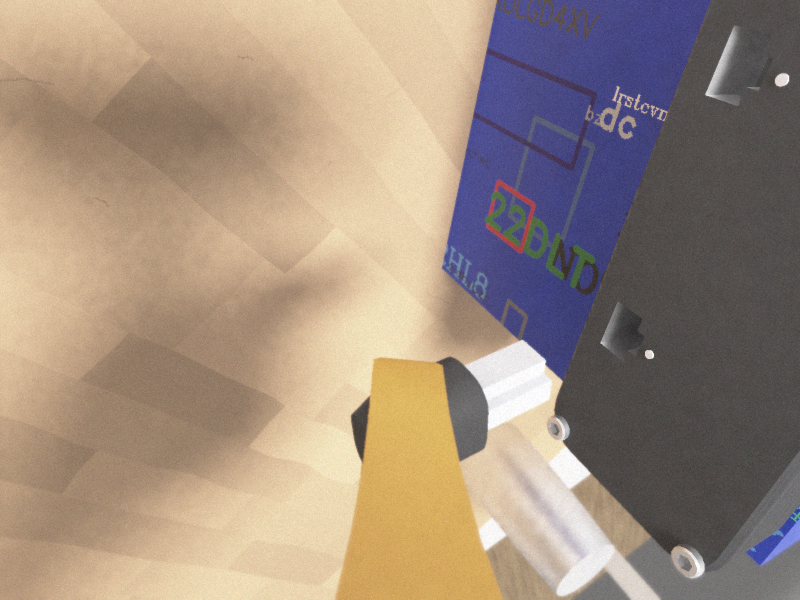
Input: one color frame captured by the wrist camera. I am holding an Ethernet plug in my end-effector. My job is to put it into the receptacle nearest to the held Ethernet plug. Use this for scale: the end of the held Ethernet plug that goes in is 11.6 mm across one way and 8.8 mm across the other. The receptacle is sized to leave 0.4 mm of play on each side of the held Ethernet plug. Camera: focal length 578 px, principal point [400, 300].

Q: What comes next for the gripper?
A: Tilt the Ethernet plug's back end 7 degrees up in the image and 9 degrees toward the camera, pivoting on its tip. Twist it 2 degrees clockwise, as seen from its back end. Shift the Ethernet plug 2.7 mm up in the image and 7.2 mm away from the camera. Then slide it straight in.
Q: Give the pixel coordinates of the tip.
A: [532, 371]
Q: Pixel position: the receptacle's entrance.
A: [620, 331]
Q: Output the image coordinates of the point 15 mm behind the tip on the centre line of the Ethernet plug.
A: [467, 402]
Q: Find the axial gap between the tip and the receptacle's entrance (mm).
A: 34.1 mm
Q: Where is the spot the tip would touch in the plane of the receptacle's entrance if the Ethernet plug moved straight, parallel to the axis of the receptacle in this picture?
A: [649, 335]
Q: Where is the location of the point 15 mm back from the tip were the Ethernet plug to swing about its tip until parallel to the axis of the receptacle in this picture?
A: [469, 391]
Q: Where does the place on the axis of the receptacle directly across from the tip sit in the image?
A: [506, 365]
